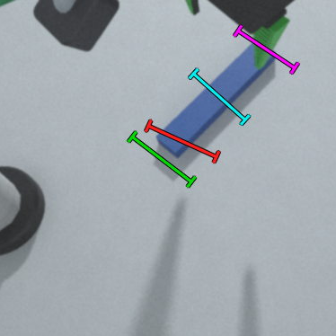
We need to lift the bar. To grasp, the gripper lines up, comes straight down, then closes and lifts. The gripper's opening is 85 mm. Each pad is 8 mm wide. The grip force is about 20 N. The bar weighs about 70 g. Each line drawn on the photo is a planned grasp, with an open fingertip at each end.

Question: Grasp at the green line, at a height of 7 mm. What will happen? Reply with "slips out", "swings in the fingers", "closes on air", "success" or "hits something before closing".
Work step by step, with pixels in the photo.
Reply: Open fingertips: (132, 136) and (191, 181)
Way in: clear.
Between the pads: nothing. They close 9 mm to the side of it.
Answer: closes on air
